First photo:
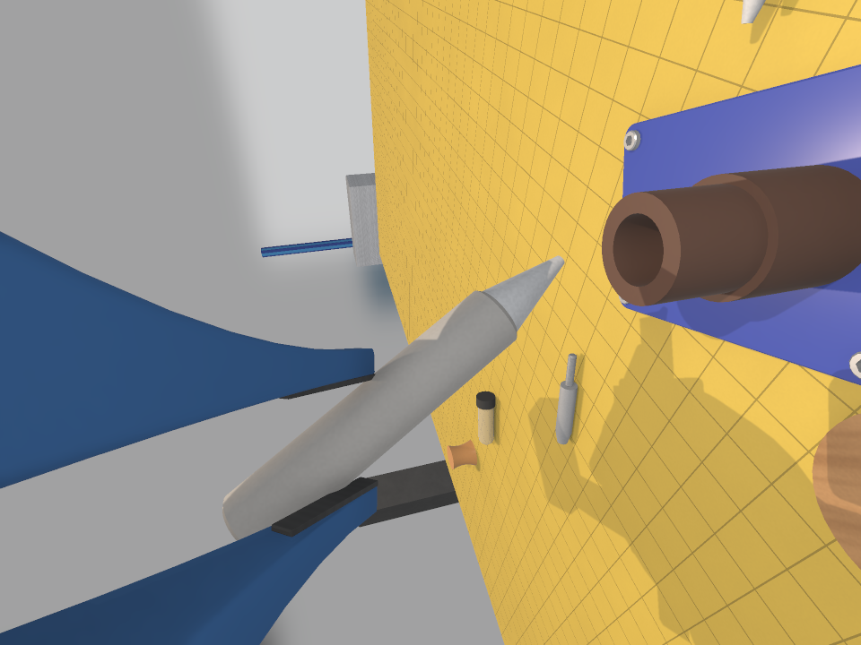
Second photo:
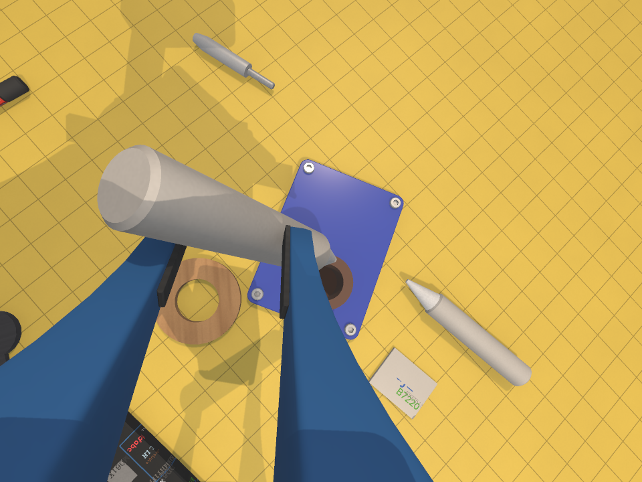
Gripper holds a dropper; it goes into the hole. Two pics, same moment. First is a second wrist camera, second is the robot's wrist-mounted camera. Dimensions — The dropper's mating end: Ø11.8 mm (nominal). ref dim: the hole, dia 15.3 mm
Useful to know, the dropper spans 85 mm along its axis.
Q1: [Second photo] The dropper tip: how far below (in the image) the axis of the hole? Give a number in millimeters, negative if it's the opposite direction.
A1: -9
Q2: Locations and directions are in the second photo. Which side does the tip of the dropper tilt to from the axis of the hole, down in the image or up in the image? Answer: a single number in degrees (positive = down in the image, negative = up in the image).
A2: 4.0
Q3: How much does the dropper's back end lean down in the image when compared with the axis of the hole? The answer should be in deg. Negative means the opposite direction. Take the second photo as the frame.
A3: -4.0
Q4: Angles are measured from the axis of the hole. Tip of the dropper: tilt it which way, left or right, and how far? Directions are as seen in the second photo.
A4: 29.9° to the left
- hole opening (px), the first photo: (636, 250)
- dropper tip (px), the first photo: (560, 259)
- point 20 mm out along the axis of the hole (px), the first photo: (550, 262)
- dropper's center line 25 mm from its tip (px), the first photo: (477, 330)
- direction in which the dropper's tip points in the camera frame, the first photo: [0.76, -0.63, 0.15]
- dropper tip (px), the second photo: (333, 259)
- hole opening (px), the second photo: (325, 281)
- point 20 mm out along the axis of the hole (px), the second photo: (331, 281)
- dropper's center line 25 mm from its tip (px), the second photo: (304, 249)
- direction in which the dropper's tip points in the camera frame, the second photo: [0.41, 0.18, 0.89]
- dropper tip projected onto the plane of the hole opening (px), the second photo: (329, 261)
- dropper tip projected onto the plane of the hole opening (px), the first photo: (610, 253)
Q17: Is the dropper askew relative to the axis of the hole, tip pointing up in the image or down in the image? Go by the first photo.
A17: up
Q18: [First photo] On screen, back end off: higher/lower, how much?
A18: Lower, 30.2°
